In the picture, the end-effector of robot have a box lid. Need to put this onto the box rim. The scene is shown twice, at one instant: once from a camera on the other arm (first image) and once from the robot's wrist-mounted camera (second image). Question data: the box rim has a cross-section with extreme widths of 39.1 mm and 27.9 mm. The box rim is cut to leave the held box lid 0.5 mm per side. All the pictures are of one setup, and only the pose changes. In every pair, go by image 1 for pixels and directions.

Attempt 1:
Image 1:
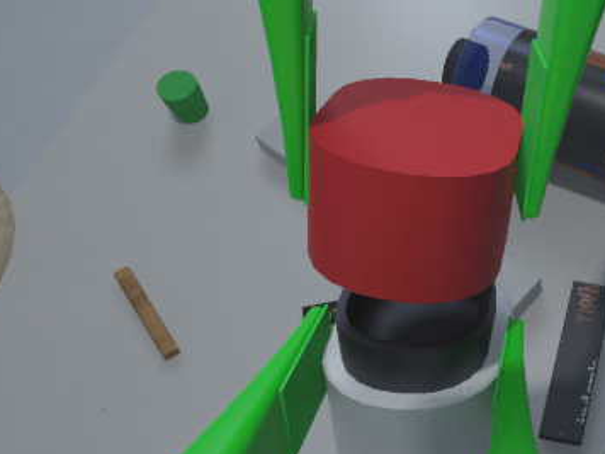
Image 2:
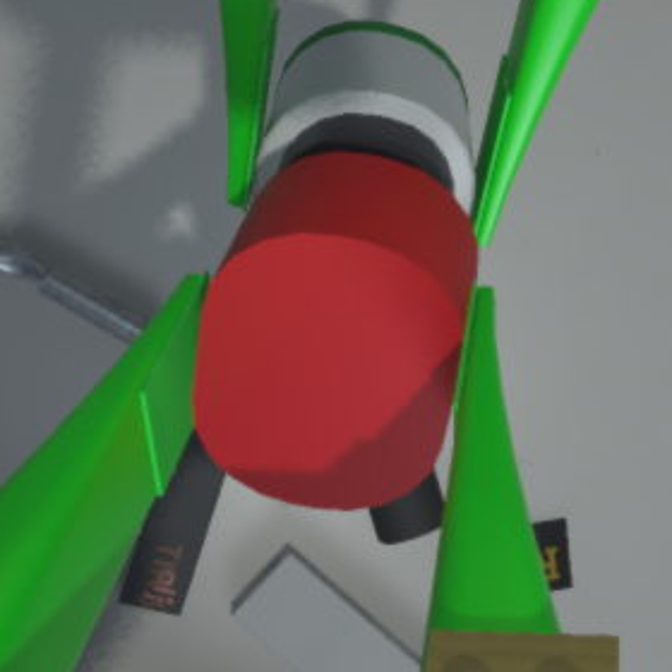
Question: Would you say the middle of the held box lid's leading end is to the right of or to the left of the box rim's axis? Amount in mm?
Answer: 0 mm

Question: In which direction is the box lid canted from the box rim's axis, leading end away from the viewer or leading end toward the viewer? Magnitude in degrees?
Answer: 4 degrees toward

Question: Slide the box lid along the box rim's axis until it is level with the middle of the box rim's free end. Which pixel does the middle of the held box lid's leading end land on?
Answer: (417, 285)

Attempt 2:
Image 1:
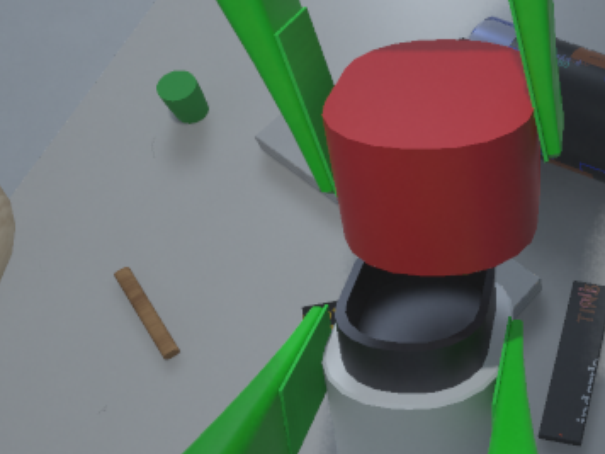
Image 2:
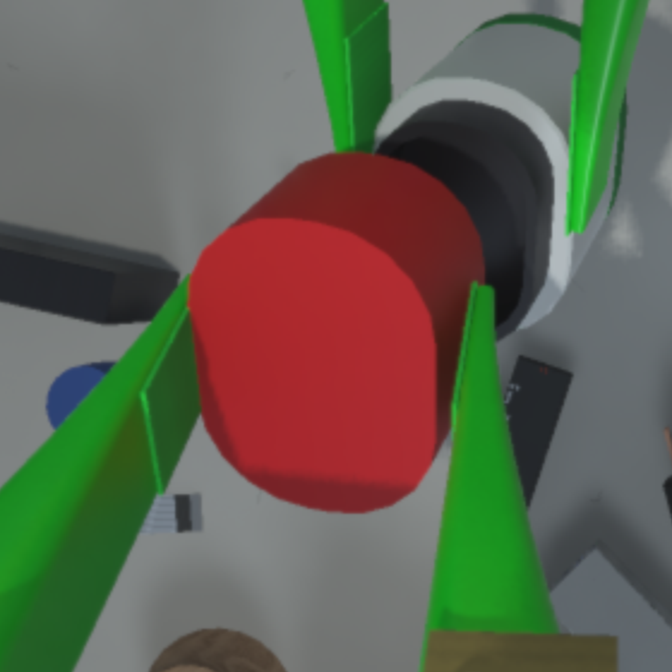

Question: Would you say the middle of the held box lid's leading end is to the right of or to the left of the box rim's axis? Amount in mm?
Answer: 6 mm right

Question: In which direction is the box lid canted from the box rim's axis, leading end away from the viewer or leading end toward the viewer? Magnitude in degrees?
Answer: 0 degrees

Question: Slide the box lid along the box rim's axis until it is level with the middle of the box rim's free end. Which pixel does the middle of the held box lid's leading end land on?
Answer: (450, 281)

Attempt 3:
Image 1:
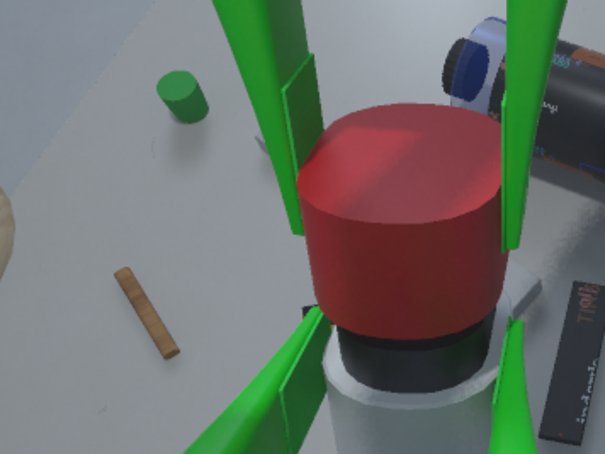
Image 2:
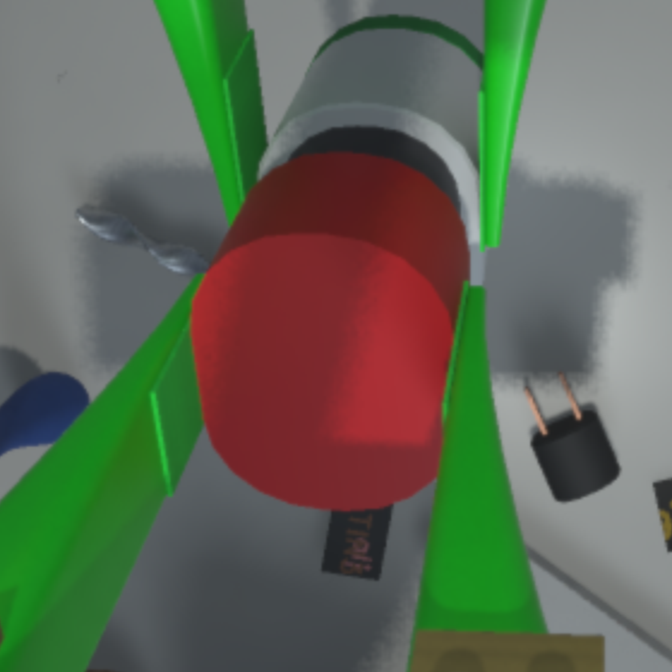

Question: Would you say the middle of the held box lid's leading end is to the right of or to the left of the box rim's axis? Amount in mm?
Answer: 0 mm

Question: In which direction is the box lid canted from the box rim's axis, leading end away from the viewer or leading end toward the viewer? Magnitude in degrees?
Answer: 0 degrees

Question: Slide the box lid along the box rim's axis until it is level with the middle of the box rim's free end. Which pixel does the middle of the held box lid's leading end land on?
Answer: (419, 286)

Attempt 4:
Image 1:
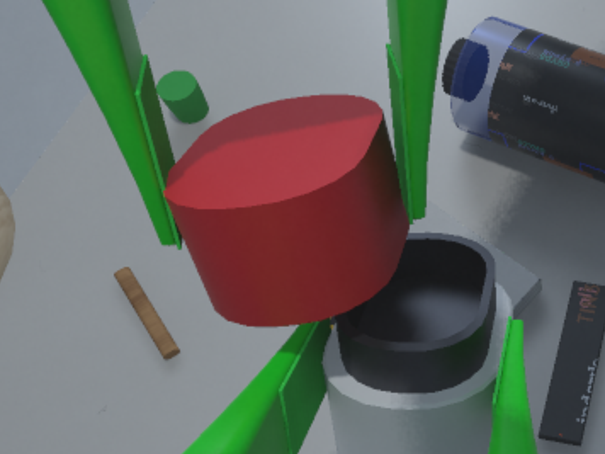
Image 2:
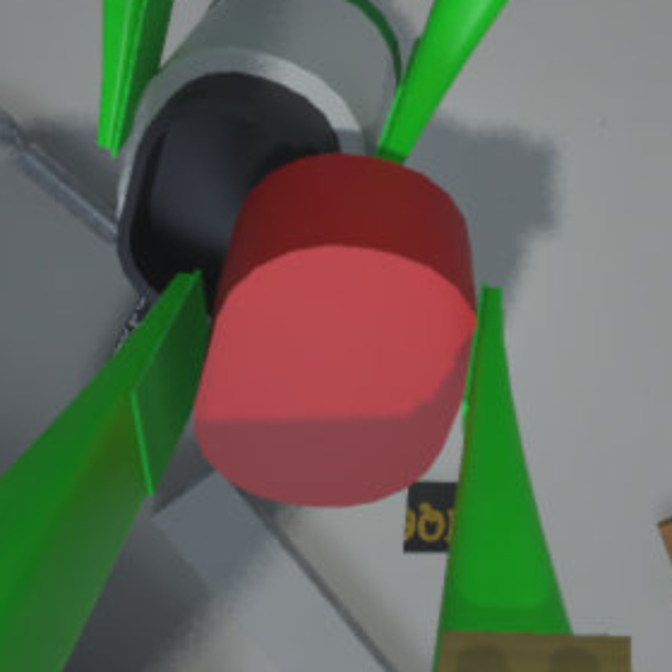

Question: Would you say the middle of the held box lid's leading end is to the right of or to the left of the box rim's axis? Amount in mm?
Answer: 18 mm left

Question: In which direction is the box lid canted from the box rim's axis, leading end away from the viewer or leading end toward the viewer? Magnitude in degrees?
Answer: 3 degrees toward

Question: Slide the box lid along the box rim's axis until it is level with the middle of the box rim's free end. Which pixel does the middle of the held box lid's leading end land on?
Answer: (319, 277)

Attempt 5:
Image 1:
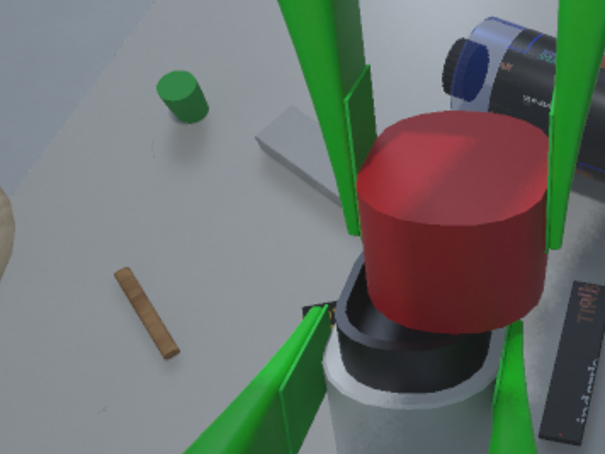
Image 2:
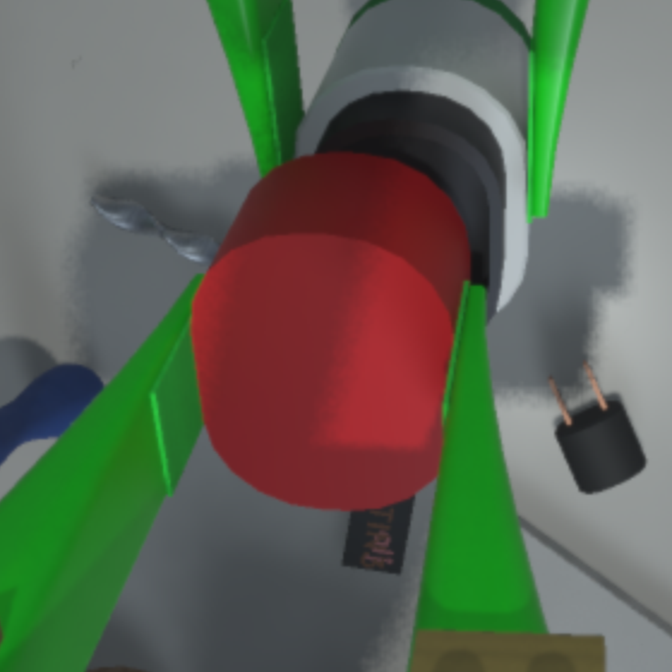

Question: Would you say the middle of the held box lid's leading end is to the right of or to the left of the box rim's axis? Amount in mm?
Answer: 9 mm right

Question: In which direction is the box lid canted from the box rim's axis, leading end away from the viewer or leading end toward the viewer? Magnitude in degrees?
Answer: 0 degrees

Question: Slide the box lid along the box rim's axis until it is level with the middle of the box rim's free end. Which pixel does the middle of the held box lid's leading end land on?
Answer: (462, 265)

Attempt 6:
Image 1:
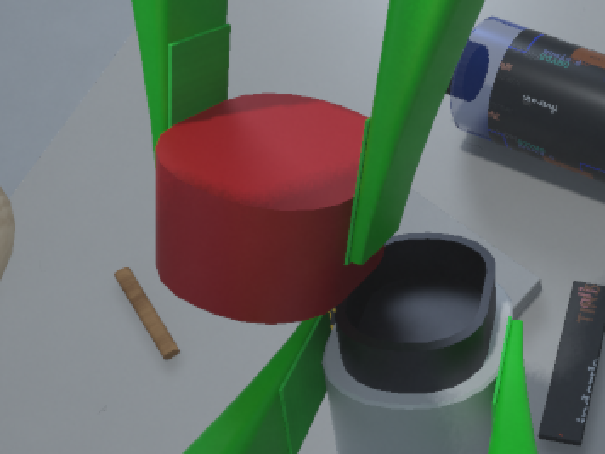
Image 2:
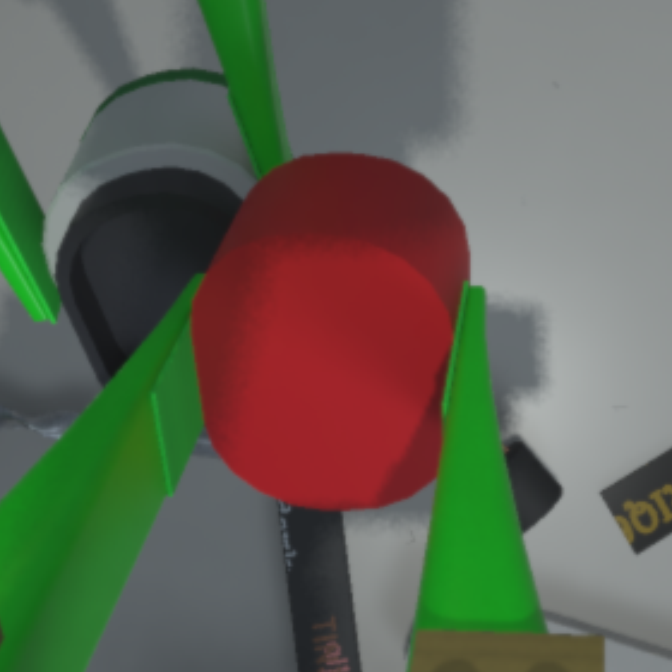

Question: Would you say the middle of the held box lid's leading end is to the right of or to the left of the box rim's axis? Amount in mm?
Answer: 25 mm left

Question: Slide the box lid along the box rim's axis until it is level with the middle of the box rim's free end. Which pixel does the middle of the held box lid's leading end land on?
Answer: (281, 273)
